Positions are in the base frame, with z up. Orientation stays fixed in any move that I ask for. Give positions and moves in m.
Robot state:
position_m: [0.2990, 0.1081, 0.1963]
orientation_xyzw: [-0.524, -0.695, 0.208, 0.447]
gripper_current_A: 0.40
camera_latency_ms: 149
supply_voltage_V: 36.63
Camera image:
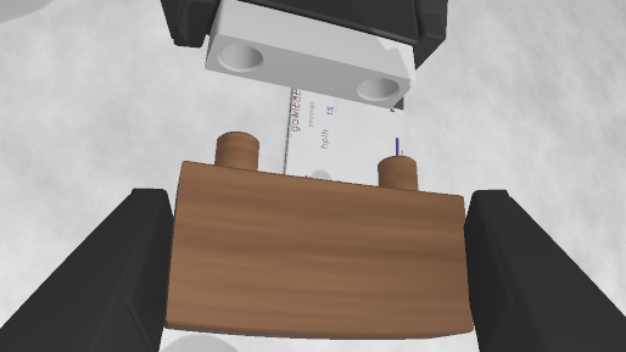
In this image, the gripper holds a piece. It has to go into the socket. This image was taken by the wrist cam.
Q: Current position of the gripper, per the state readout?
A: [0.2990, 0.1081, 0.1963]
